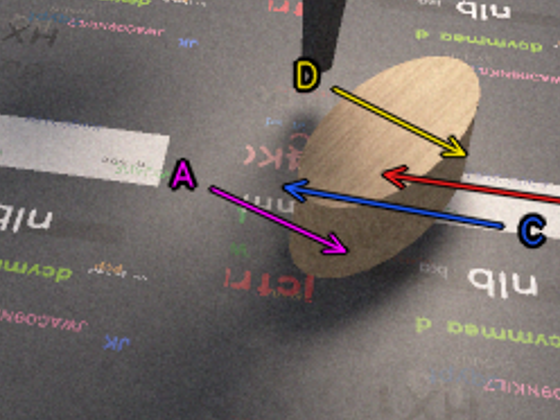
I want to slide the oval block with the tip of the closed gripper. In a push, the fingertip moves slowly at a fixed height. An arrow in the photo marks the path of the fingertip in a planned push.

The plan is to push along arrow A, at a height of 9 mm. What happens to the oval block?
It slides, and turns counterclockwise by about 25° (seen from above).
